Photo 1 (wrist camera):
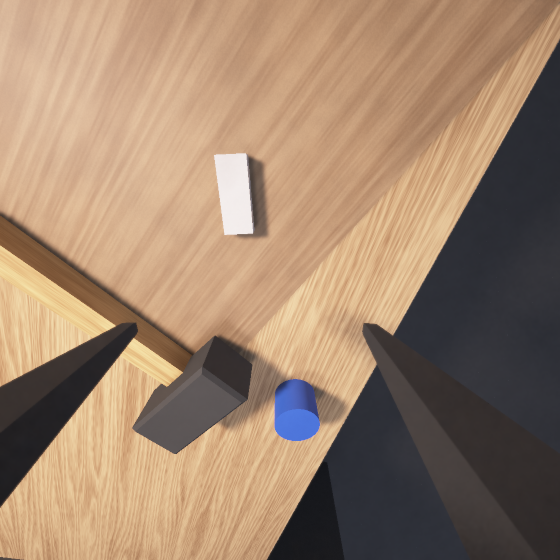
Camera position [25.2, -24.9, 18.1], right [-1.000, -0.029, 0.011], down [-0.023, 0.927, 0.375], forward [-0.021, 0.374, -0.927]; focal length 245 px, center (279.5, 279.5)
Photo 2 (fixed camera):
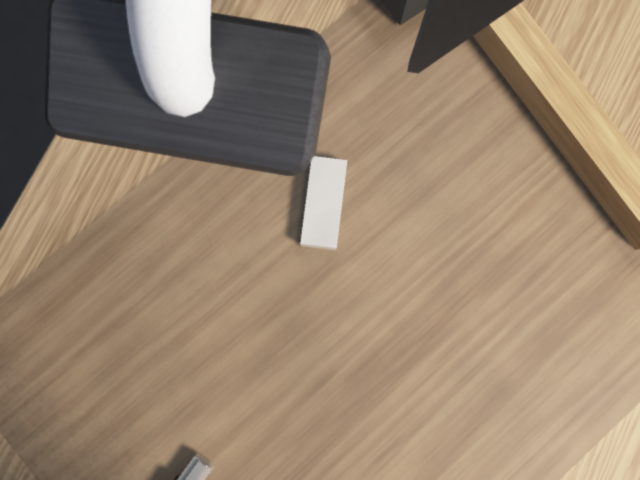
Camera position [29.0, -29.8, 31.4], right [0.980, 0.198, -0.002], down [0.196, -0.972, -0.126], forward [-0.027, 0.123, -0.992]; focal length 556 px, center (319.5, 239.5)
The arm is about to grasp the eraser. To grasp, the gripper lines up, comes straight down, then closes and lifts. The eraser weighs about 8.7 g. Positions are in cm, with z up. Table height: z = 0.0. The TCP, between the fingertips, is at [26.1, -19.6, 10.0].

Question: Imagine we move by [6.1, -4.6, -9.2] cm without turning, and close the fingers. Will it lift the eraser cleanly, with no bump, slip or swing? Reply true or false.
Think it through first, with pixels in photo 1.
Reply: Open fingertips: [105, 189] and [238, 190]
Their height above the table: 0.7 cm
Way in: a finger hits the eraser at [237, 187].
Answer: false

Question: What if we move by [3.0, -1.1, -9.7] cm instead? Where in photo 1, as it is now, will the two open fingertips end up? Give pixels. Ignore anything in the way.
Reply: [163, 241] and [283, 241]

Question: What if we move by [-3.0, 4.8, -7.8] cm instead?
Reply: [243, 324] and [358, 324]
